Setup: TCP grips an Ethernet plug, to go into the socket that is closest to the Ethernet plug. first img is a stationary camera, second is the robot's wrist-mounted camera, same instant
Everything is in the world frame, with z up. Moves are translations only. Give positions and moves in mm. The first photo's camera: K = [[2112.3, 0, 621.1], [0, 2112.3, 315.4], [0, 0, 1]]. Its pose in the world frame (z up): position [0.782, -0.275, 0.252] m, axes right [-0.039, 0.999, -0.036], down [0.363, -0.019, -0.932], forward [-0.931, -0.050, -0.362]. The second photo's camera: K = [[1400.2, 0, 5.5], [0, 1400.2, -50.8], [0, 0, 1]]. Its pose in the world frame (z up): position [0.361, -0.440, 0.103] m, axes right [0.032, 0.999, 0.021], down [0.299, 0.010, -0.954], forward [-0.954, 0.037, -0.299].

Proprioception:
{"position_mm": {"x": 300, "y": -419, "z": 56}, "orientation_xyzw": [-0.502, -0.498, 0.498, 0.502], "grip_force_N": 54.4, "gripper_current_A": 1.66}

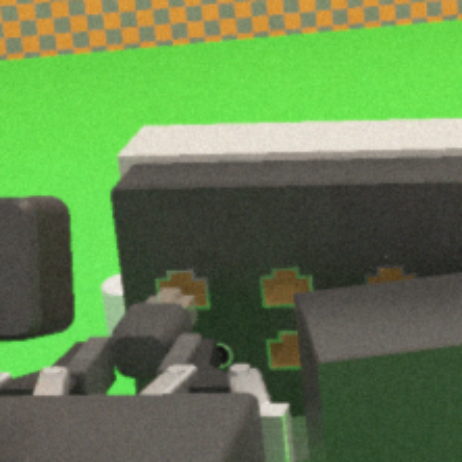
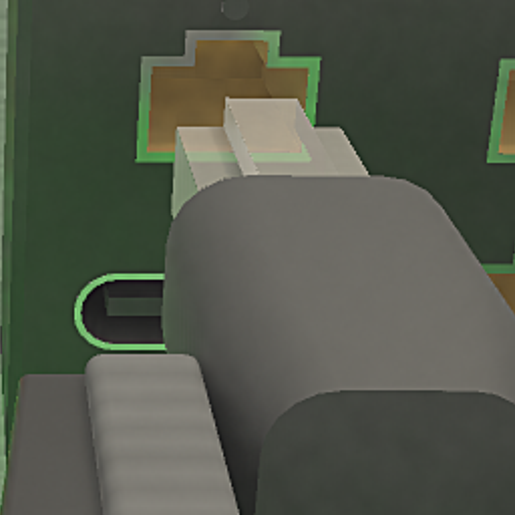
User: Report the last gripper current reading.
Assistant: 1.66 A

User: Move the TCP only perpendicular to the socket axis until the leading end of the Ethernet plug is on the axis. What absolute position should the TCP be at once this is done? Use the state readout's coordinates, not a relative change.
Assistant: {"x": 300, "y": -419, "z": 56}

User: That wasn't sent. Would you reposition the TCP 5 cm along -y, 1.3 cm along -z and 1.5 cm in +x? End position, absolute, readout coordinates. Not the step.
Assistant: {"x": 315, "y": -469, "z": 43}
